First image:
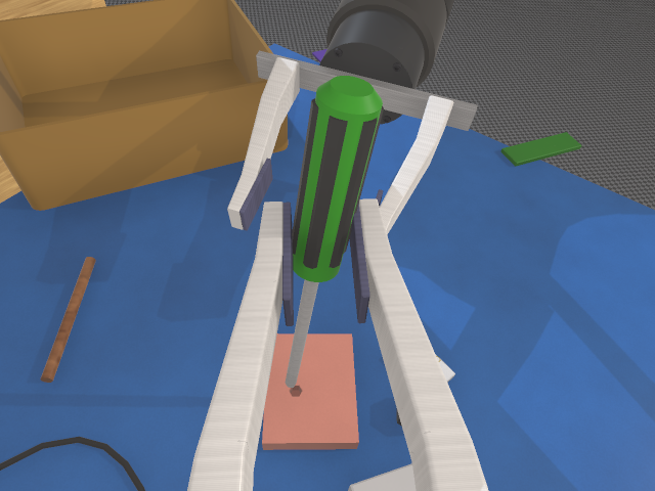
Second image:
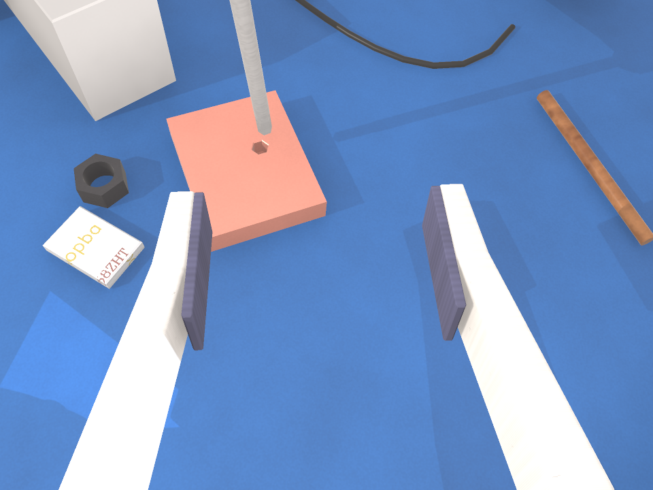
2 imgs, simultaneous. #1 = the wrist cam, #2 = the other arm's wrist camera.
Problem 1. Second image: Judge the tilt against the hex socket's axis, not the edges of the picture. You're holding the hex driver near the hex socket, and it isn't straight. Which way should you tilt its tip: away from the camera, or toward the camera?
toward

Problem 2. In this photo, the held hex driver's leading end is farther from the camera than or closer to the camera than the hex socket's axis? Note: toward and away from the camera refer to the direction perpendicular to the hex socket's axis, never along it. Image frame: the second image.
Farther

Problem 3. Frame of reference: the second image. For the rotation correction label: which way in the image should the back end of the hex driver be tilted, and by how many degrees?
Right, 4.1°

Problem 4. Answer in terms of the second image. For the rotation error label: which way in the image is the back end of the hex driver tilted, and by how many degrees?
Left, 4.1°

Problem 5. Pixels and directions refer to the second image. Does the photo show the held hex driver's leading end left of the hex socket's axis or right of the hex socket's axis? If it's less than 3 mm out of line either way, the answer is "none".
none
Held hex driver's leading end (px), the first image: (290, 383)
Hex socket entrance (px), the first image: (295, 390)
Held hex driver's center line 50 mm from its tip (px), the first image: (304, 317)
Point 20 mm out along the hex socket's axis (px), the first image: (295, 372)
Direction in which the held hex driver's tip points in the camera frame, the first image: [-0.16, 0.71, 0.69]
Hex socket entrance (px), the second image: (260, 147)
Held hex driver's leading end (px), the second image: (265, 129)
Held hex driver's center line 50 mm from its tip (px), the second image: (246, 33)
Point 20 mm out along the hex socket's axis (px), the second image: (257, 110)
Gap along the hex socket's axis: 8.8 mm
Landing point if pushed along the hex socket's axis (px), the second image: (266, 145)
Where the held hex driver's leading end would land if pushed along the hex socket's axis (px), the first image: (290, 390)
